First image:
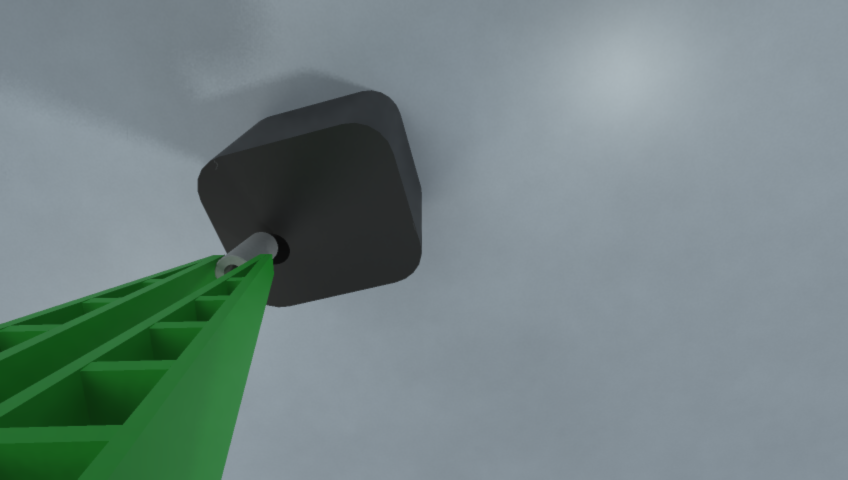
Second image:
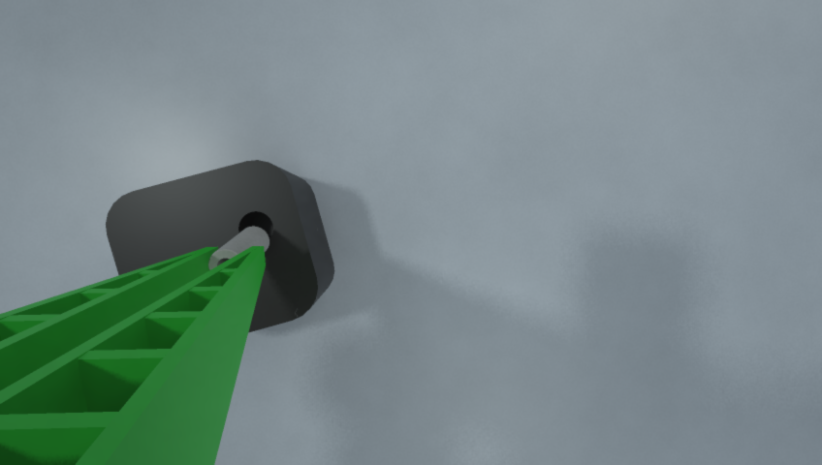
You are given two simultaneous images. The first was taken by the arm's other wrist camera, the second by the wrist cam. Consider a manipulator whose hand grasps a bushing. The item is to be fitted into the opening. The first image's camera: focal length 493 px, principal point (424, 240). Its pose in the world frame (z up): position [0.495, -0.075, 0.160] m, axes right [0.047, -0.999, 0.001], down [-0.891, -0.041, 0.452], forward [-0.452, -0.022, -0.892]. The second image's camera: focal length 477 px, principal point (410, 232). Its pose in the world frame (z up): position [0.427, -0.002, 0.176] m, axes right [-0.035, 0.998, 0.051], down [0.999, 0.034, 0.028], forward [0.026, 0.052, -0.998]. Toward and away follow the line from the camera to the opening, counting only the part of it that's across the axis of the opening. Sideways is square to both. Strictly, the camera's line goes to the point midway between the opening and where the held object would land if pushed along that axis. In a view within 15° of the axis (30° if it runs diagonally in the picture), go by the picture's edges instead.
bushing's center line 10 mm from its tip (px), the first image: (250, 257)
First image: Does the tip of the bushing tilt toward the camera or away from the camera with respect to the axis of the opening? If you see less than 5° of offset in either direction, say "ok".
away
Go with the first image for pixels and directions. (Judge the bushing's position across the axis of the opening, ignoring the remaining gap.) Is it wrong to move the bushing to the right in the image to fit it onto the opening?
No
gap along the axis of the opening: 4.8 mm
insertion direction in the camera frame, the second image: [-0.05, -0.03, 1.00]
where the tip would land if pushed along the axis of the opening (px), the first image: (267, 238)
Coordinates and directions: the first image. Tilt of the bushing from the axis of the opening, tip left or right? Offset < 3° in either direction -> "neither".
right
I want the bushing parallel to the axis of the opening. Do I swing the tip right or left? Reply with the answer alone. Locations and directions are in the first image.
left
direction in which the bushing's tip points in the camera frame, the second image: [-0.03, -0.25, 0.97]
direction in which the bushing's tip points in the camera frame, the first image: [-0.03, -0.25, 0.97]
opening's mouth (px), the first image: (272, 249)
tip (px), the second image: (254, 240)
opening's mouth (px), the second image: (256, 228)
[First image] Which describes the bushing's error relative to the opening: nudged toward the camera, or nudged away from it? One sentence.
It's nudged toward the camera.
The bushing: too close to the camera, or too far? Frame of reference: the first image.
Too close
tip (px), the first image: (262, 247)
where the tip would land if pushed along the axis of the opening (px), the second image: (259, 240)
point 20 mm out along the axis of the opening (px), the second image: (232, 230)
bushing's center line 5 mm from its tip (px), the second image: (248, 245)
